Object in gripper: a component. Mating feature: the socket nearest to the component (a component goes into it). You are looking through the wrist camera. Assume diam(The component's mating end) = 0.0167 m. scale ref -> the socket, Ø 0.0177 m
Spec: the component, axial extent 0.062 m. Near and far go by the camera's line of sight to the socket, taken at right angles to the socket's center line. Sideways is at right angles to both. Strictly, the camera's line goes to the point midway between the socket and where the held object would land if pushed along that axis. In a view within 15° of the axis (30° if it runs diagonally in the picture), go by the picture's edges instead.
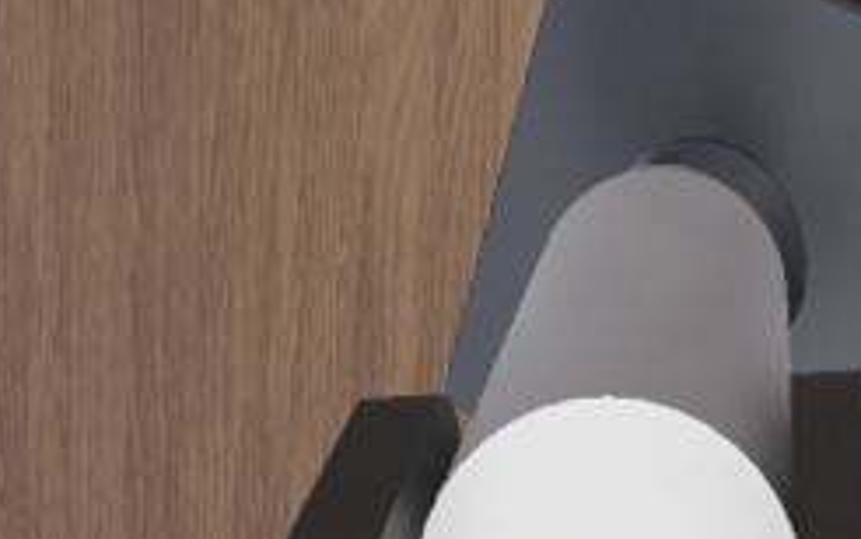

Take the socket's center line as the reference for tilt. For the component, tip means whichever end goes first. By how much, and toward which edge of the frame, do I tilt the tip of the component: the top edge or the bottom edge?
12° toward the bottom edge

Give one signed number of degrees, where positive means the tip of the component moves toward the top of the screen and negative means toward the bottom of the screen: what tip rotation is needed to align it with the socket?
-12

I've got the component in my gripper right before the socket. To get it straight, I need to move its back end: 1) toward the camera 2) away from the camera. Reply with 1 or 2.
2

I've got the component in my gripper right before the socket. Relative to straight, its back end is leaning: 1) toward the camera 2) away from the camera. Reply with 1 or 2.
1

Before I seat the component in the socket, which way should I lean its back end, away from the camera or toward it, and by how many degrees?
Away from the camera, by 26 degrees.
